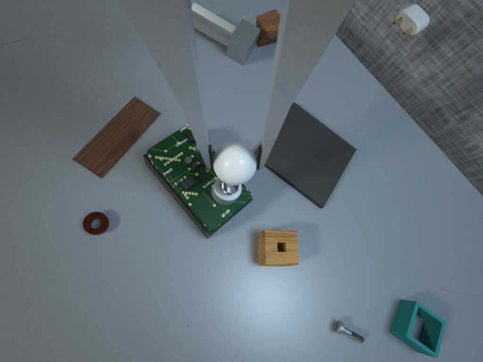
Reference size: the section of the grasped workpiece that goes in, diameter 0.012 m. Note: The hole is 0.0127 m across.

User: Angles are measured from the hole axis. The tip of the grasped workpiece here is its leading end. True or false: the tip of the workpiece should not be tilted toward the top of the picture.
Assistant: False

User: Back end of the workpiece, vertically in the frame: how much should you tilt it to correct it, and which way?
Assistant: 16°, down

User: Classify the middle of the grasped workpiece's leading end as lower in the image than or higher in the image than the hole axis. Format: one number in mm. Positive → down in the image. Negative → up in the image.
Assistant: 2.2

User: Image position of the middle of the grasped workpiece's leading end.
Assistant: [229, 187]

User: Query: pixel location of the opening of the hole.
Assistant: [228, 186]

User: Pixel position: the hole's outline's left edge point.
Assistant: [219, 186]

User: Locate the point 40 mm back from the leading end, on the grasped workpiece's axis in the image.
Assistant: [237, 150]

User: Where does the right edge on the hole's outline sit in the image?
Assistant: [236, 187]

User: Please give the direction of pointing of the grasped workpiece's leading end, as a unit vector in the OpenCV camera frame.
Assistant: [-0.15, 0.57, 0.81]

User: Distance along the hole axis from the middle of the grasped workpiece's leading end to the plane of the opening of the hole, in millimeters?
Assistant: 5.0 mm

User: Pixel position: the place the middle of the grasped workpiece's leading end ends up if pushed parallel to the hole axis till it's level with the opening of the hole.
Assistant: [228, 189]
